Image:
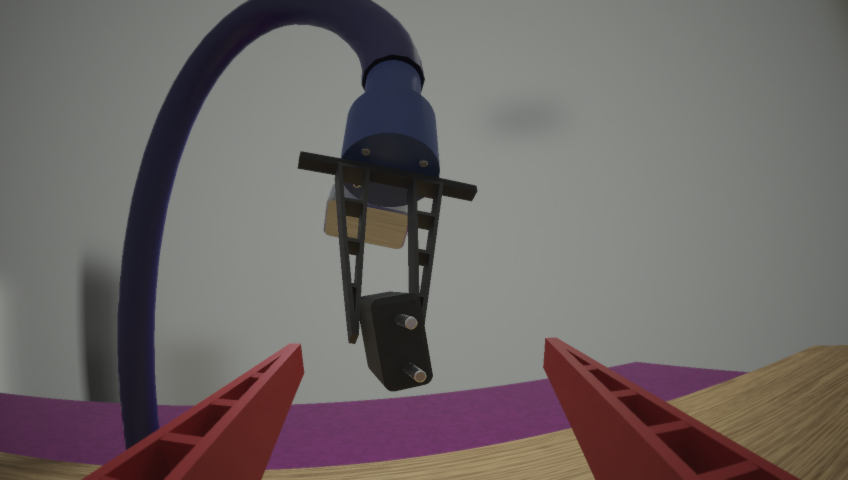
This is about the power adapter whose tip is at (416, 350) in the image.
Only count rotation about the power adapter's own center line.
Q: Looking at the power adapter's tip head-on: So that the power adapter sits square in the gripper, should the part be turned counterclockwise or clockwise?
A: Clockwise

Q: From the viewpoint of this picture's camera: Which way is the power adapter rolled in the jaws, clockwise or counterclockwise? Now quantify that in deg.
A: 17° counterclockwise

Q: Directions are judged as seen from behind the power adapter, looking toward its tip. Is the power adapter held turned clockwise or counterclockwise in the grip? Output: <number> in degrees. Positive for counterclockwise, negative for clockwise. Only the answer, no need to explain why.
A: -17

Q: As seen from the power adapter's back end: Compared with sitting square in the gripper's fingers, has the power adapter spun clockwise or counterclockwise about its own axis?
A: Clockwise
